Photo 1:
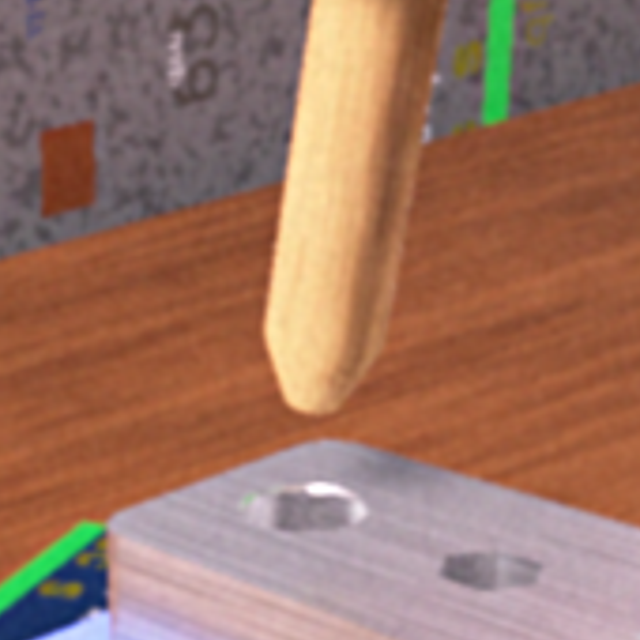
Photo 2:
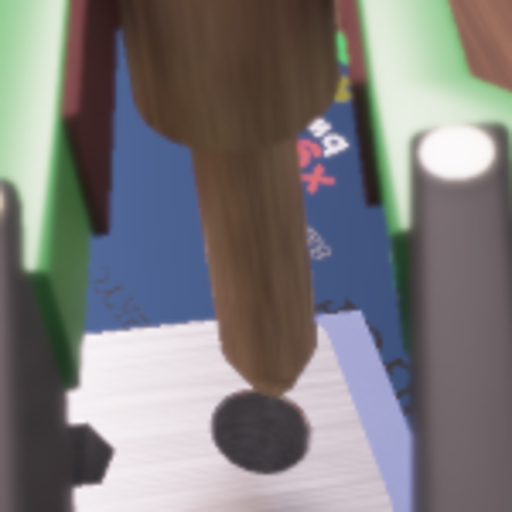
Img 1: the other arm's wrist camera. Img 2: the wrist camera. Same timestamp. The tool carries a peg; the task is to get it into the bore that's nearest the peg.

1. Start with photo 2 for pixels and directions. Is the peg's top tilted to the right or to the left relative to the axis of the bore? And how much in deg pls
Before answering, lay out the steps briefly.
Leading end at x=273, y=377
50 mm back along its center line: x=230, y=35
If it were straight, that would be at x=344, y=34
The difference has a component of 110.7 px to the left
At about 10.72 px/mm, that's 110.7 / 10.72 = 10.3 mm
Its top leans asin(10.3 / 50) = 12° that way, so its leading end points to the right
=> 12 degrees left
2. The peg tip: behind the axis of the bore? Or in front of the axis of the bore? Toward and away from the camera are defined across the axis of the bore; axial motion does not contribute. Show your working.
Photo 2: leading end at x=273, y=377, bore at x=261, y=430
Photo 1: leading end at x=313, y=398, bore at x=303, y=507
Let g be the gap along the axis, d the offset away from photo 2's camera, and s the offset to the right in photo 2
s ≈ 0.2 mm
In photo 2 it looks 5.8 mm out along the axis: 0.61 g + 0.79 d = 5.8
In photo 1 it looks 9.9 mm out along the axis: 0.93 g - 0.14 d + 0.34 s = 9.9
Solving: g = 10.5 mm, d = -0.7 mm
=> in front
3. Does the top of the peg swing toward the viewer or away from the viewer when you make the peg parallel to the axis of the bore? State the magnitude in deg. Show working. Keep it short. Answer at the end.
If it were straight, the peg would be seen about 40° from end-on
It's seen about 38° from end-on
Its top leans 40 - 38 = 2° toward the viewer, so its leading end points away from the viewer
=> 2 degrees away
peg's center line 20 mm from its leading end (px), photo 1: x=348, y=195
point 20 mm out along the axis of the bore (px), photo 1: x=308, y=299
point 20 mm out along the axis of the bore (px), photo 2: x=284, y=315
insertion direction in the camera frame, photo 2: [-0.10, 0.80, 0.59]
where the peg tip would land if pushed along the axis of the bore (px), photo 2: x=261, y=436
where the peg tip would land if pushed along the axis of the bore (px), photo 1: x=310, y=506
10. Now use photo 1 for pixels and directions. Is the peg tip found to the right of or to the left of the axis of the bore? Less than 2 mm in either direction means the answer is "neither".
neither
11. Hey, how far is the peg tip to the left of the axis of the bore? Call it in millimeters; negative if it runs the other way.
-0.7
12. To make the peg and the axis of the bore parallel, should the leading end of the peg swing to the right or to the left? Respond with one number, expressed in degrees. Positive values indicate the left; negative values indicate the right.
-7
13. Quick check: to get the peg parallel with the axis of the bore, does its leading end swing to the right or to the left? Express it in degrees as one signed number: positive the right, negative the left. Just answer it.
7
